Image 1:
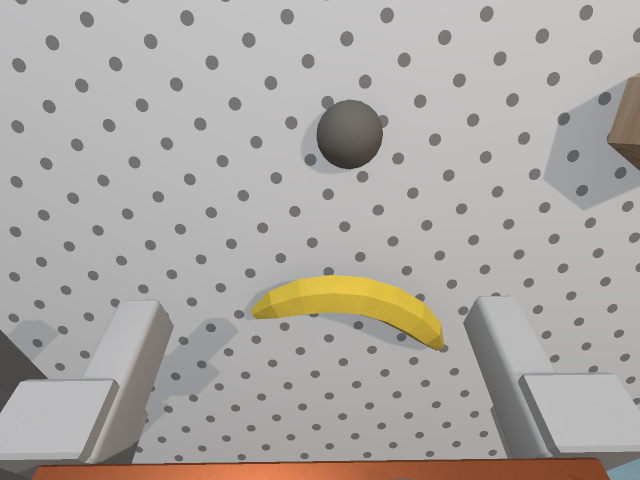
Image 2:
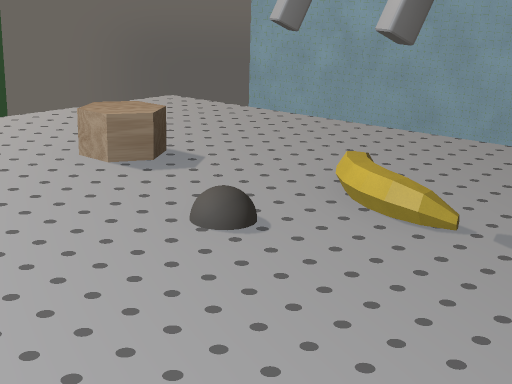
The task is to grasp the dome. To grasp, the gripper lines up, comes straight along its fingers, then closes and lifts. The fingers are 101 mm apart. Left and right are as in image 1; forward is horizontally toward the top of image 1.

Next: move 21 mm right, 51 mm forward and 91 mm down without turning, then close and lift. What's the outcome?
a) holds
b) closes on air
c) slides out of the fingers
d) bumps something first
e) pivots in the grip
c

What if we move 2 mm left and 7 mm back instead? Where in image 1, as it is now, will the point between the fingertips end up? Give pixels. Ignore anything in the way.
(312, 328)
